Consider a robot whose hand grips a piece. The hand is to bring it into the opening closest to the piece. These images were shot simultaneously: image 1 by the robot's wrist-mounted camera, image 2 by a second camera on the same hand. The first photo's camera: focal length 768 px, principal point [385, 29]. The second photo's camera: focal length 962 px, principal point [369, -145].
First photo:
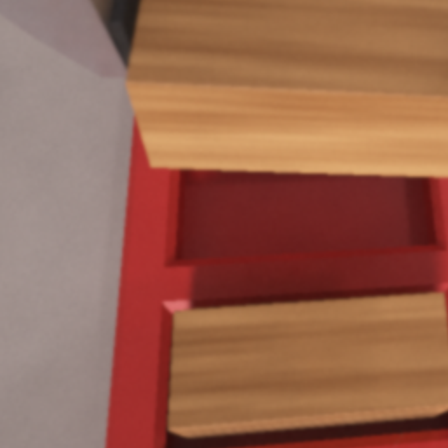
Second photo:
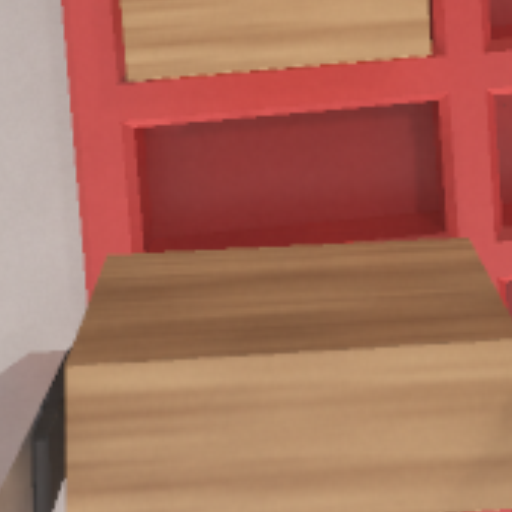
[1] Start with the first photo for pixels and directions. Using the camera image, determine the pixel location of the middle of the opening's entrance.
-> [306, 192]

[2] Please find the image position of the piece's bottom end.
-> [308, 120]

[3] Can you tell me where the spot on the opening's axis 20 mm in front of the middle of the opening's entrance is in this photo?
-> [307, 162]

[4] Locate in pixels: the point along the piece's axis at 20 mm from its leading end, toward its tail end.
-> [314, 66]

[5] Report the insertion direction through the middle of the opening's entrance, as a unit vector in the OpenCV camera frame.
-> [-0.10, 0.50, 0.86]

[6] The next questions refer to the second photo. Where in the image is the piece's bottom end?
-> [291, 314]

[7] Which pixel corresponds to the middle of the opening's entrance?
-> [292, 184]

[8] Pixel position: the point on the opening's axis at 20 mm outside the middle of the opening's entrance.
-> [292, 229]

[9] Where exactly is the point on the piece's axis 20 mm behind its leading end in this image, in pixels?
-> [296, 389]

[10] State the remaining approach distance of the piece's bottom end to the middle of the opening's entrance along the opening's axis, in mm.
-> 46.1 mm

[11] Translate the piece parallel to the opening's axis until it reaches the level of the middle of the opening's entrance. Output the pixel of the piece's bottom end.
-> [292, 191]

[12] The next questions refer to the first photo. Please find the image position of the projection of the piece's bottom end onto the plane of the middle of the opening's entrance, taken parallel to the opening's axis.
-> [306, 198]

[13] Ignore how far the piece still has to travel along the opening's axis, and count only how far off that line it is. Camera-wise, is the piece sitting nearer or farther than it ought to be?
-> nearer

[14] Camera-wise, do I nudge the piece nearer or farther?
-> farther

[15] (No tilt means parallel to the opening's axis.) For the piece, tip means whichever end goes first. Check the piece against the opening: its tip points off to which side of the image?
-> Left

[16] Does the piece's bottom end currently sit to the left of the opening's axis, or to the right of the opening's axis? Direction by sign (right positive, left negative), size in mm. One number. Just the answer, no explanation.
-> 0.0

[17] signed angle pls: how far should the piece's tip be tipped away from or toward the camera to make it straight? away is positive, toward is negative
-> +3°

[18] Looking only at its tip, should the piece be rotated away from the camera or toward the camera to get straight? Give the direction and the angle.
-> Away from the camera, 3°

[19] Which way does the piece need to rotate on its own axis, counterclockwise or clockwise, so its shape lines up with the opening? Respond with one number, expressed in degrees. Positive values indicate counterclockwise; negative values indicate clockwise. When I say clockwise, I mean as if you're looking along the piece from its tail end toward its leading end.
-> 4

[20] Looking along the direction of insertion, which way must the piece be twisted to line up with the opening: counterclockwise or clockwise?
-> counterclockwise

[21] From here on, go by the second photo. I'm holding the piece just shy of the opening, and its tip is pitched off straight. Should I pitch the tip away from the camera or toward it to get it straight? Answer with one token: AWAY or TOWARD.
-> TOWARD

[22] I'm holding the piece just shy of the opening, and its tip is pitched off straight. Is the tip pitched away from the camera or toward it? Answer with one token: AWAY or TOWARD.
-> AWAY
